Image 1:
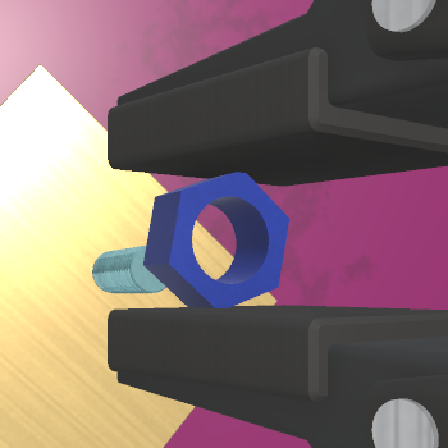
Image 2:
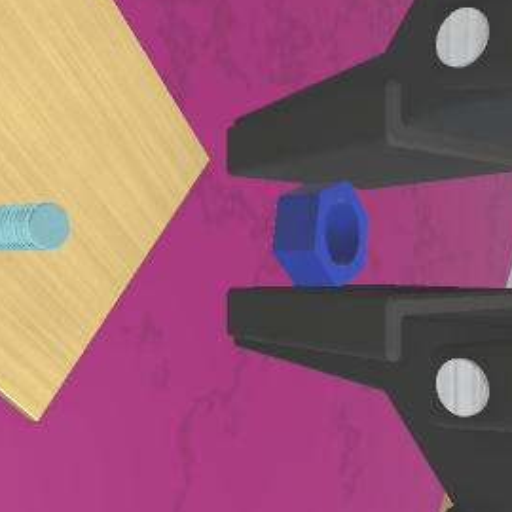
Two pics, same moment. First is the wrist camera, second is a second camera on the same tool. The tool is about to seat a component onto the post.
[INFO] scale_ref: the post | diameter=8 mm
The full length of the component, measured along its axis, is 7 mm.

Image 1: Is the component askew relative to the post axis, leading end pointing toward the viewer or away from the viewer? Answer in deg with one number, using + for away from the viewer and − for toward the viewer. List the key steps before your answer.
If it were straight, the component would be seen about 25° from end-on
It's seen about 27° from end-on
Its tail end leans 27 - 25 = 2° away from the viewer, so its leading end points toward the viewer
Final answer: -2
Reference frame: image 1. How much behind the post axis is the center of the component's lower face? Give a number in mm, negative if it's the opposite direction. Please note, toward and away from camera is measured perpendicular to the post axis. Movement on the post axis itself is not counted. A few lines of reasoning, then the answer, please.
Image 1: leading end at [200, 243], post at [153, 268]
Image 2: leading end at [300, 234], post at [51, 226]
Let g be the gap along the axis, d the offset away from image 1's camera, and s the offset downward in image 1
s ≈ -2.7 mm
In image 1 it looks 5.4 mm out along the axis: 0.36 g + 0.93 d + 0.03 s = 5.4
In image 2 it looks 32.7 mm out along the axis: 0.6 g - 0.8 d - 0.02 s = 32.7
Solving: g = 41.1 mm, d = -10.0 mm
Final answer: -10.0
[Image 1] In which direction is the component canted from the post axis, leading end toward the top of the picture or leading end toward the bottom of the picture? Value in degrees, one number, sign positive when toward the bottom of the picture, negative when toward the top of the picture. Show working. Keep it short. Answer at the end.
Leading end at [200, 243]
10 mm back along its center line: [247, 238]
If it were straight, that would be at [243, 237]
The difference has a component of 1.9 px toward the bottom of the picture
At about 10.22 px/mm, that's 1.9 / 10.22 = 0.2 mm
Its tail end leans asin(0.2 / 10) = 1° that way, so its leading end points toward the top of the picture
Final answer: -1
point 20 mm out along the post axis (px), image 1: [205, 264]
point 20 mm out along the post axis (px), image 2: [138, 223]
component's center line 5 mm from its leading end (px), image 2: [331, 233]
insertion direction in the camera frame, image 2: [-0.81, -0.01, 0.59]
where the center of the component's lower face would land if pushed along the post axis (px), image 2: [99, 238]
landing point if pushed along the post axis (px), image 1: [92, 258]
